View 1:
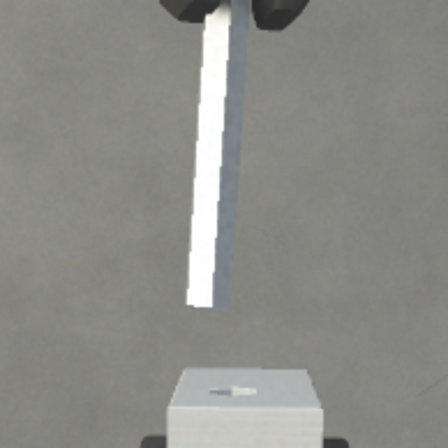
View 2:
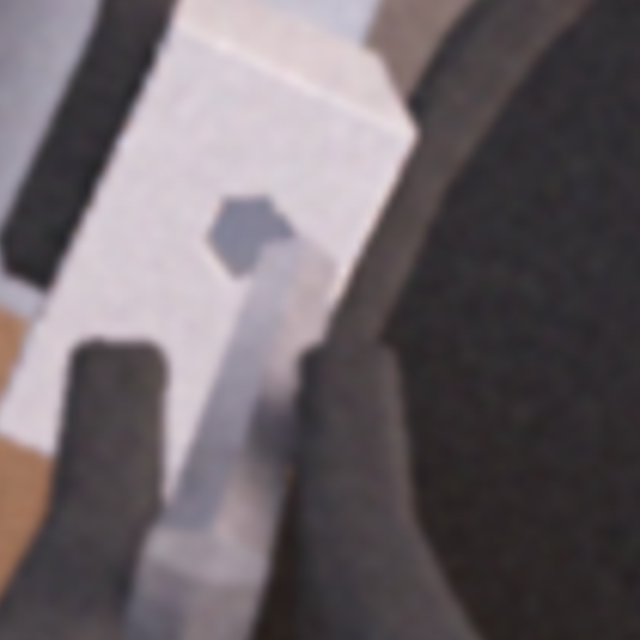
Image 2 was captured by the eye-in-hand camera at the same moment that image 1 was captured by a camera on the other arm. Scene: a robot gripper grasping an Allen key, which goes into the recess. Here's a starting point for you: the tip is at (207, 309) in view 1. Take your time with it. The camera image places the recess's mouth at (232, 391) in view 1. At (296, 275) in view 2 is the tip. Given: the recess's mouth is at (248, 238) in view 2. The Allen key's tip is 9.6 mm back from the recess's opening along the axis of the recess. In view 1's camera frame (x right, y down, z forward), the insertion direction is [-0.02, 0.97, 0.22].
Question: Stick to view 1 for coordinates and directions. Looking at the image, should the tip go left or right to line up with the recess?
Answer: Right
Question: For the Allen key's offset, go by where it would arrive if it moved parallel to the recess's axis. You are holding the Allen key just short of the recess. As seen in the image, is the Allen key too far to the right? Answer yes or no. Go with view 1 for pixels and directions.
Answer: No
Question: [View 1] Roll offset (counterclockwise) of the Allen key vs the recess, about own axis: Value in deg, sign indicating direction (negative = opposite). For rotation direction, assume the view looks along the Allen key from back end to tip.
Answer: +10
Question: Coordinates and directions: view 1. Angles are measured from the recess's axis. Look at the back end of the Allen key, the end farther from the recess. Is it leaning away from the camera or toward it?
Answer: Away
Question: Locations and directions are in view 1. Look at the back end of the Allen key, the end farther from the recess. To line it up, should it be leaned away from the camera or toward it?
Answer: Toward it
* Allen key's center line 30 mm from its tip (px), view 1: (224, 37)
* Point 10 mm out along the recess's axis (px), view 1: (232, 305)
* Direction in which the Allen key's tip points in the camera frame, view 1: [-0.07, 0.99, 0.13]
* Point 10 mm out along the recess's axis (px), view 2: (248, 265)
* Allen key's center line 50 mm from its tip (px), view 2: (211, 546)
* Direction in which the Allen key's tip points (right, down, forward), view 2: [0.07, -0.28, 0.96]
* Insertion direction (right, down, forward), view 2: [-0.02, -0.22, 0.97]
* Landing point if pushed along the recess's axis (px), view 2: (293, 248)
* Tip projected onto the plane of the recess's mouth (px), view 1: (206, 391)
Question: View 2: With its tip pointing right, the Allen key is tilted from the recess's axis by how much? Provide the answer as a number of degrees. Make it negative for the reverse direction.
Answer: +5
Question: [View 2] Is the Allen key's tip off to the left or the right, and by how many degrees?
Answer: The right, 5°
